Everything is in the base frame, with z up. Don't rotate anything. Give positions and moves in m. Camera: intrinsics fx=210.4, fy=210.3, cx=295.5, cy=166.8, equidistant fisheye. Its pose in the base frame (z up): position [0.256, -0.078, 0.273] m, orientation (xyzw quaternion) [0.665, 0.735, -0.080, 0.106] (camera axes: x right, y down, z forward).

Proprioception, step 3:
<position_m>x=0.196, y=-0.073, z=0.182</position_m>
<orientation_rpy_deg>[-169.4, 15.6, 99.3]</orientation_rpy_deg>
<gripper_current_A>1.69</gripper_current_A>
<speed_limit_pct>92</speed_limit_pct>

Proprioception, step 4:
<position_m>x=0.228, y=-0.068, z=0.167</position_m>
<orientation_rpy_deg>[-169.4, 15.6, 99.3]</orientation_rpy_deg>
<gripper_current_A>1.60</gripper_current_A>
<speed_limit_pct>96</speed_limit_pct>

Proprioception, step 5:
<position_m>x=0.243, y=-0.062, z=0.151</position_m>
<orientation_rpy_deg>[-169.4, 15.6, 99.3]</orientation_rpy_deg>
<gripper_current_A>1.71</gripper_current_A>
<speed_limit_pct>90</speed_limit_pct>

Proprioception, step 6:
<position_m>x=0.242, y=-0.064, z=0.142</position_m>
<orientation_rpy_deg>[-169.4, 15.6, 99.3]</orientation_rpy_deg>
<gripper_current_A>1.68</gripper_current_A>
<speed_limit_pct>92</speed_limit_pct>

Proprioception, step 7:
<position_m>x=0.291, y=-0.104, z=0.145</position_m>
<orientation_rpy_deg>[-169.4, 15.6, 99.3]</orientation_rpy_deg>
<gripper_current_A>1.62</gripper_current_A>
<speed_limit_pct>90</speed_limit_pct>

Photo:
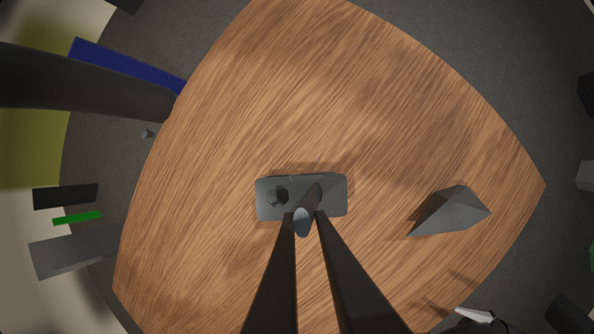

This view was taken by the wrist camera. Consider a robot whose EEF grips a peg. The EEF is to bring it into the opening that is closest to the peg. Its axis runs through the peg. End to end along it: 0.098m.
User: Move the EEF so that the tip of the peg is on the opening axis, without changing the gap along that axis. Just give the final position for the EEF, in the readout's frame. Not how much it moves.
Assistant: x=0.295, y=-0.103, z=0.145

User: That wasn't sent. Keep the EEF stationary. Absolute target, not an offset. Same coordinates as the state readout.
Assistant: x=0.291, y=-0.104, z=0.145
